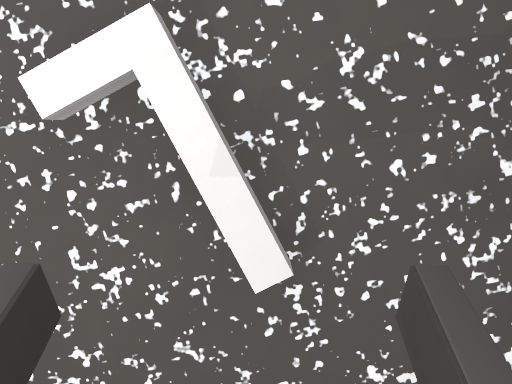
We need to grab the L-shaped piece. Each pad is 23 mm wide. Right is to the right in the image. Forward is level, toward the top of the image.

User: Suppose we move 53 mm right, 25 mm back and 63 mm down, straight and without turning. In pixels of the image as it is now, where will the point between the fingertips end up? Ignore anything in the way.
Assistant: (348, 288)

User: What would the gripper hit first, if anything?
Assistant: Nothing
